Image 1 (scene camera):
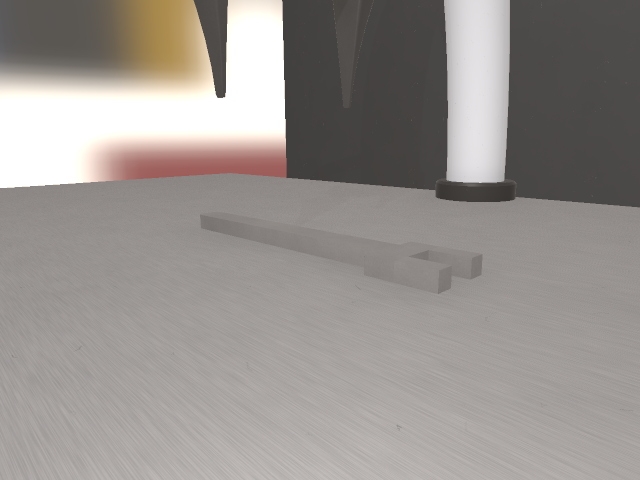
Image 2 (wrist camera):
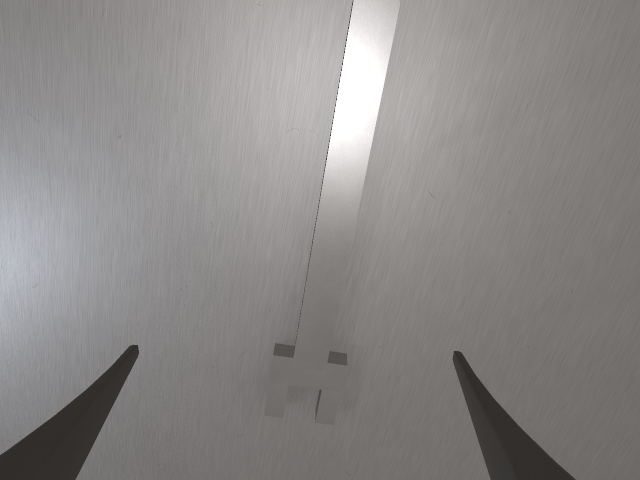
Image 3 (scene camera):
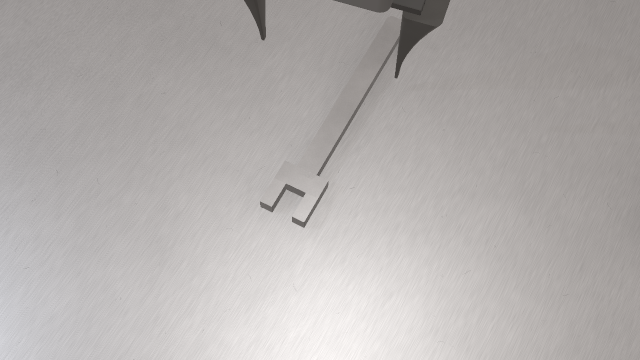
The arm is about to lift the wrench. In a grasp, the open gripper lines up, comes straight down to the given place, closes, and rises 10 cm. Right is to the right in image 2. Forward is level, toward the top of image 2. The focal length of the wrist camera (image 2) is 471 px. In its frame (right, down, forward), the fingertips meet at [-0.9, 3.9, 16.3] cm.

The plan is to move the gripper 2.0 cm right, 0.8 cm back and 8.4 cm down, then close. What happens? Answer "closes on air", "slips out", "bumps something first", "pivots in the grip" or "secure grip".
secure grip

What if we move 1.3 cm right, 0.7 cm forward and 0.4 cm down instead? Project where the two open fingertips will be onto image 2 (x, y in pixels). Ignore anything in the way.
[176, 325] and [490, 331]

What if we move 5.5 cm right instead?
[296, 351] and [614, 357]

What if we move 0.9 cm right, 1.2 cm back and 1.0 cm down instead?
[175, 359] and [465, 365]

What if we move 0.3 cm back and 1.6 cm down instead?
[155, 329] and [442, 335]

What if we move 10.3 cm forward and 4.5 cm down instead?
[143, 29] and [453, 32]

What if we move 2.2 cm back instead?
[147, 399] and [446, 406]

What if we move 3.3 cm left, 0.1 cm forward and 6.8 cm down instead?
[123, 262] and [349, 266]
